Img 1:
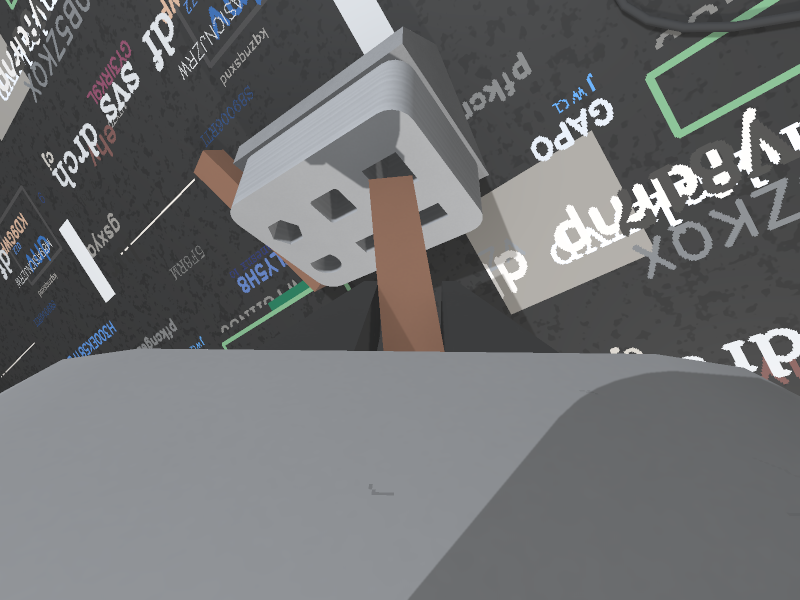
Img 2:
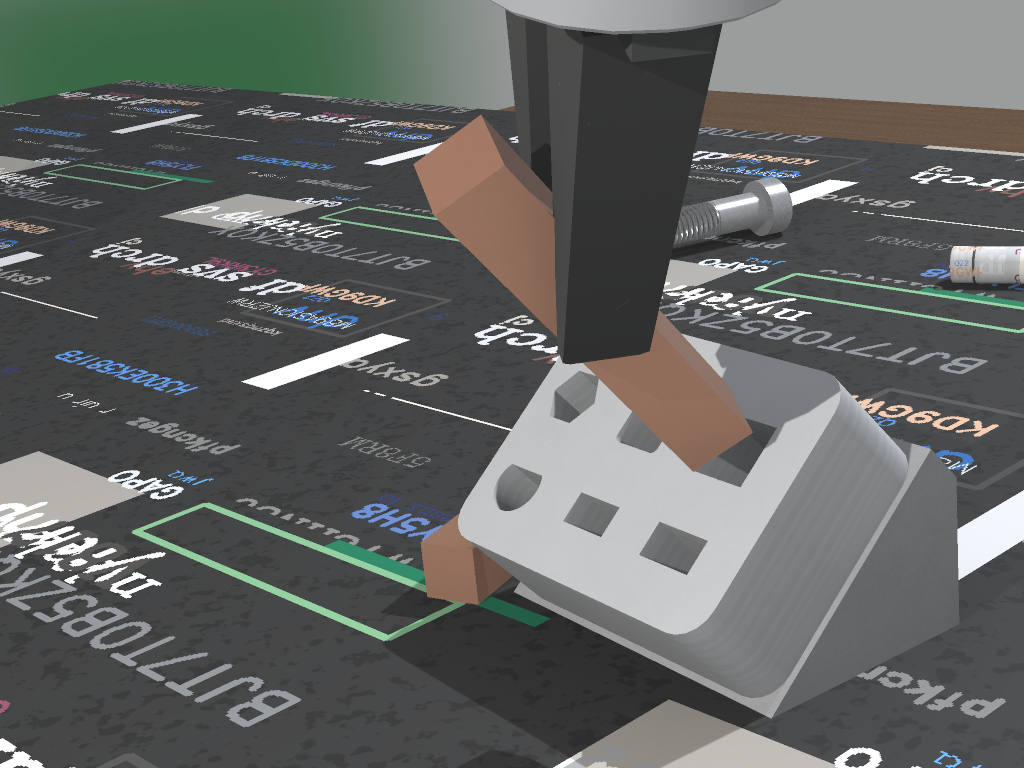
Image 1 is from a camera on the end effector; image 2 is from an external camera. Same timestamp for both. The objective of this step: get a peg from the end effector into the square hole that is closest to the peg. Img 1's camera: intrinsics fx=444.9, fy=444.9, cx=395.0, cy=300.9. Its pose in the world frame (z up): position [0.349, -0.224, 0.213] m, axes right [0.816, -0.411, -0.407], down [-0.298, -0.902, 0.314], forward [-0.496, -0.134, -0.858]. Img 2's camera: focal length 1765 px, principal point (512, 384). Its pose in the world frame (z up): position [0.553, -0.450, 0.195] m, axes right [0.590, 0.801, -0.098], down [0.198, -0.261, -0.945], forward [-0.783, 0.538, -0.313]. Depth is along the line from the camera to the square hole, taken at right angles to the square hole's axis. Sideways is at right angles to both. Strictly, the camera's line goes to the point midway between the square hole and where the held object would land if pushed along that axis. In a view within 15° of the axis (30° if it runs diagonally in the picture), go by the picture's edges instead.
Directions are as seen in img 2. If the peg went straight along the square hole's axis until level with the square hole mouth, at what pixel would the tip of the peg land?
(734, 451)
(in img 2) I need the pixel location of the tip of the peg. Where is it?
(710, 427)
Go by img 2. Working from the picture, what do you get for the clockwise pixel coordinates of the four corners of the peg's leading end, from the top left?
(669, 422), (726, 383), (752, 432), (693, 471)
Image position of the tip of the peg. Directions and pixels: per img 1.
(391, 194)
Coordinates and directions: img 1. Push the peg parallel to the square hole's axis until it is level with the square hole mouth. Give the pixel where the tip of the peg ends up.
(392, 176)
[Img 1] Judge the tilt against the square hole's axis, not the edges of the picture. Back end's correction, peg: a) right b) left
b
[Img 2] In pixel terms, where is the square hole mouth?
(734, 449)
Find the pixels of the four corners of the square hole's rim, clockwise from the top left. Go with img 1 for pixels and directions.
(361, 171), (395, 152), (419, 180), (386, 197)
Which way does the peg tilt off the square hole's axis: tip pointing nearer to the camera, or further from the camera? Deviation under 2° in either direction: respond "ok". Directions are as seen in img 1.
further
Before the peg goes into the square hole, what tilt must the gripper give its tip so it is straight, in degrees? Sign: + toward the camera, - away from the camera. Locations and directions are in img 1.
+3.9°
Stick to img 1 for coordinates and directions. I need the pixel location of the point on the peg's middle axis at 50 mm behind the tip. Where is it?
(405, 302)
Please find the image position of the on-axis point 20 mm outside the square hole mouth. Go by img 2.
(685, 401)
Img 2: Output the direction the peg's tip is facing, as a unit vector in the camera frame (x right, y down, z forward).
[0.53, 0.49, 0.70]
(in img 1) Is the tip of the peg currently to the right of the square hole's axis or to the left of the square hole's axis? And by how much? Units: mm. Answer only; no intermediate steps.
right, 0.7 mm
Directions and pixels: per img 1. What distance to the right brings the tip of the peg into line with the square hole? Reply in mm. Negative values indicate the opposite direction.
-0.7
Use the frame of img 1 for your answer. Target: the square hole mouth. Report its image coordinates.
(390, 175)
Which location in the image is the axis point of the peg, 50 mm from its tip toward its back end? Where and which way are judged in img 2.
(597, 309)
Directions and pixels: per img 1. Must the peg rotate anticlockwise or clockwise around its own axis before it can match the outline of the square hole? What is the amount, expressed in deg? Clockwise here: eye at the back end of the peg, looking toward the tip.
anticlockwise, 32.8°
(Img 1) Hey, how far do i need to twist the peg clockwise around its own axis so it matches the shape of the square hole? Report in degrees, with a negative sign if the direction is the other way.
-32.8
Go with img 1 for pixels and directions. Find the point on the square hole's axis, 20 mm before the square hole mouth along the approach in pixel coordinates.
(388, 213)
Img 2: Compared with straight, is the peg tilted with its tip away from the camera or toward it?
It's tilted with its tip away from the camera.
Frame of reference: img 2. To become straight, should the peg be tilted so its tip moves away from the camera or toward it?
It should be tilted so its tip moves toward the camera.
